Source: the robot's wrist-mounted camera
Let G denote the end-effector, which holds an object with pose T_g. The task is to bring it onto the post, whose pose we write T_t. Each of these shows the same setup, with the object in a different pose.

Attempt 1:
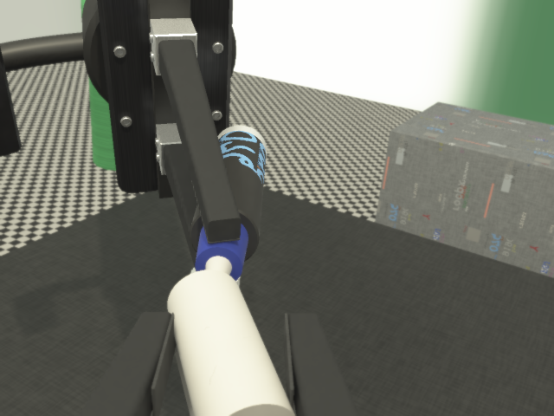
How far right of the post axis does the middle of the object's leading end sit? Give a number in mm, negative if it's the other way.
-2

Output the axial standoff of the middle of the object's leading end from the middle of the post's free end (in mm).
5 mm

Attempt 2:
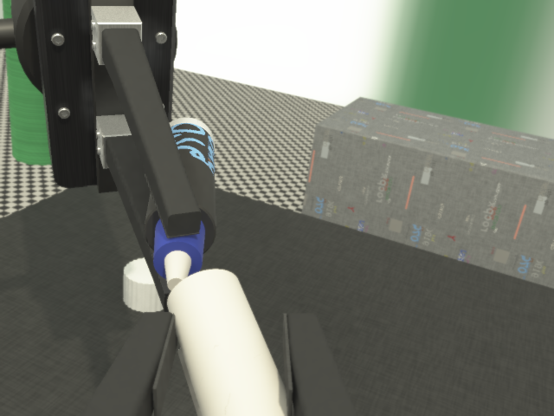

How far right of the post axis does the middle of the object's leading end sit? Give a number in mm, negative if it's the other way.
7

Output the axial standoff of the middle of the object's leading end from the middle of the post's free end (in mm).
4 mm

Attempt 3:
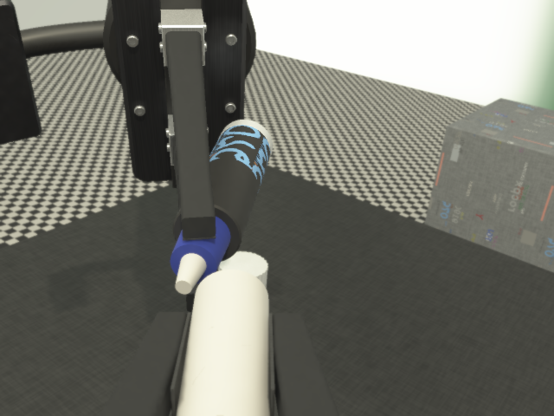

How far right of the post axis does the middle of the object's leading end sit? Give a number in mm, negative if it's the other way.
13

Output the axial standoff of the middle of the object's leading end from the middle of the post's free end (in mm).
2 mm

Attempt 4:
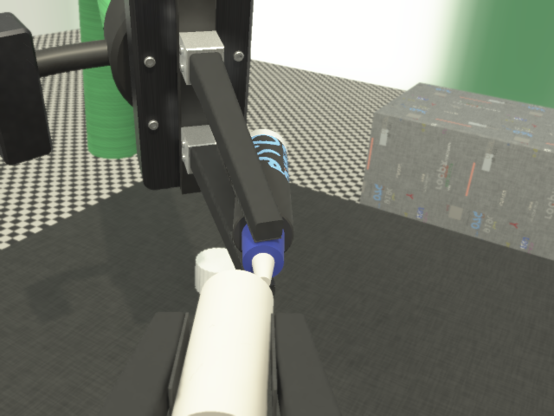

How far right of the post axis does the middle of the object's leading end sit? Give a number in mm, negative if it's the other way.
-8

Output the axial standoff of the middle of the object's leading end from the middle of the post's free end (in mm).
25 mm

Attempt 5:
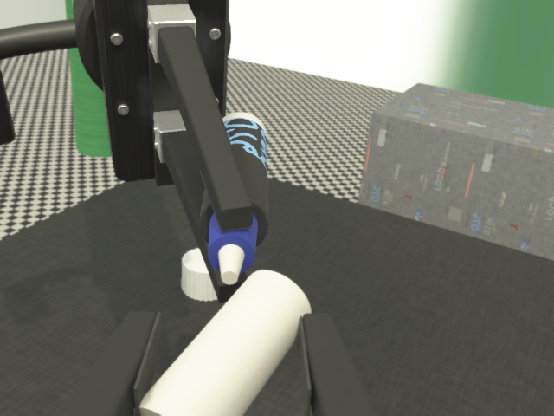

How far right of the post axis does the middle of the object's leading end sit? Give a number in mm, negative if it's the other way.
13

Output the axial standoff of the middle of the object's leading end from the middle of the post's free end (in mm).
9 mm

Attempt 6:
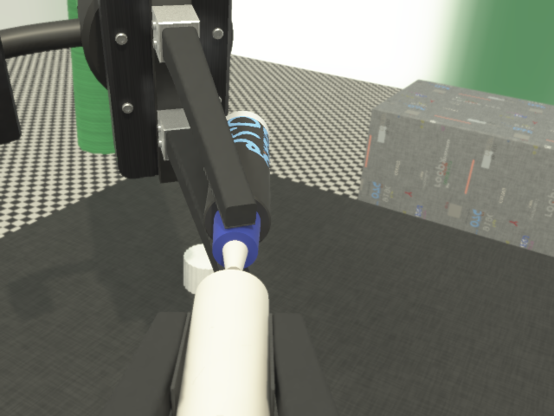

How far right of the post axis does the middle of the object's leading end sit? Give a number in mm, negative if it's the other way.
0

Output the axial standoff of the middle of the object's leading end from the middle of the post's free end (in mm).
12 mm

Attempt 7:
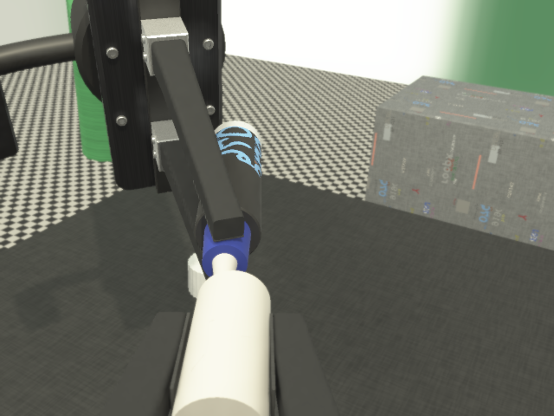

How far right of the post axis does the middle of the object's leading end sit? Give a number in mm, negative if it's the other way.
3

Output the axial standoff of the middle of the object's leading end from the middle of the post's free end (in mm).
11 mm

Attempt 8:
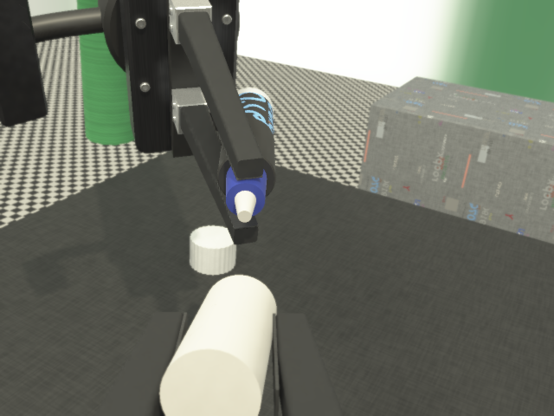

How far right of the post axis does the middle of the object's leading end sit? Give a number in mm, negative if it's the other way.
0

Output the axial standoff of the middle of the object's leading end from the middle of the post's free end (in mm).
45 mm
